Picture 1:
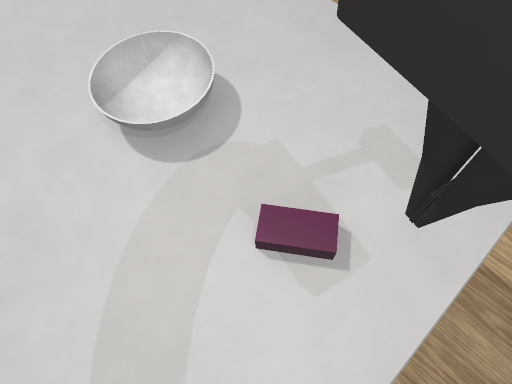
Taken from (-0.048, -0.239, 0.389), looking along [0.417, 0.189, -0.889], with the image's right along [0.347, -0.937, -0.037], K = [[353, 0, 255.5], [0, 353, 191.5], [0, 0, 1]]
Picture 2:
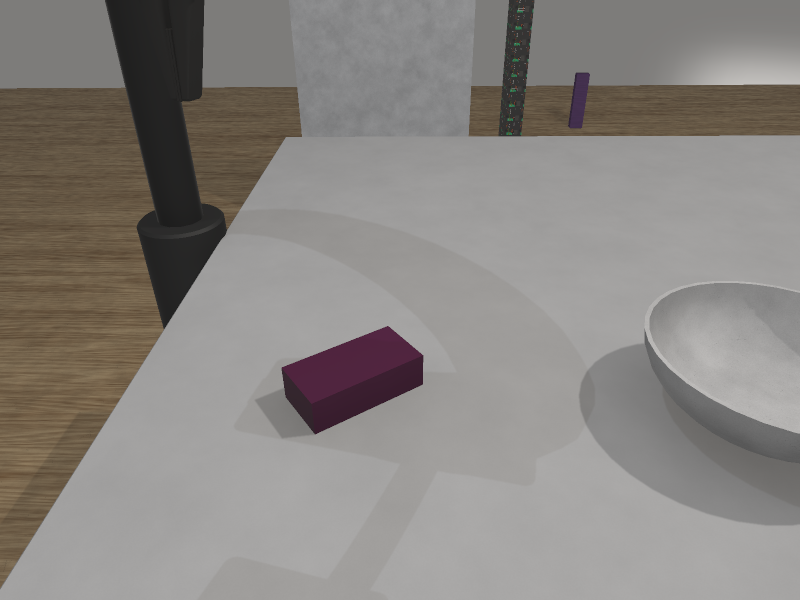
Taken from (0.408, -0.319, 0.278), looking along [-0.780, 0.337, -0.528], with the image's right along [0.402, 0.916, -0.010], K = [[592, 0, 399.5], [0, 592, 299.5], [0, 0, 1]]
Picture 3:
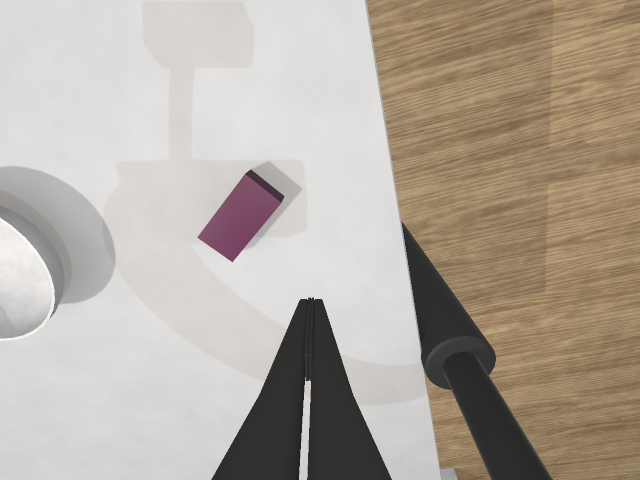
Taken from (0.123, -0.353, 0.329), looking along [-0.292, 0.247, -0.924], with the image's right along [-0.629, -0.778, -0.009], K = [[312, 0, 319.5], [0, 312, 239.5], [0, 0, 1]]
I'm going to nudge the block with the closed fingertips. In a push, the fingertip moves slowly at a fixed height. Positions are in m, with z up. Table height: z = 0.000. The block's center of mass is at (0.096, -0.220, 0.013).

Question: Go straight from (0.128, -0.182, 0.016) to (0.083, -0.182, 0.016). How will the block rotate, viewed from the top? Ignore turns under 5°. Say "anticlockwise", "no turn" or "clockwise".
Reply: anticlockwise
